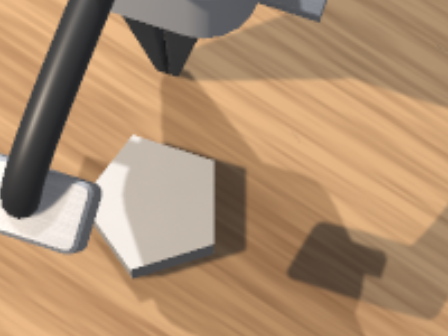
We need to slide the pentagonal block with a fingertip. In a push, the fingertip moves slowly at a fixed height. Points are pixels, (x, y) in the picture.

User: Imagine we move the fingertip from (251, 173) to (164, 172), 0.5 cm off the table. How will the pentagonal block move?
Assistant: It slides, and turns counterclockwise by about 30° (seen from above).
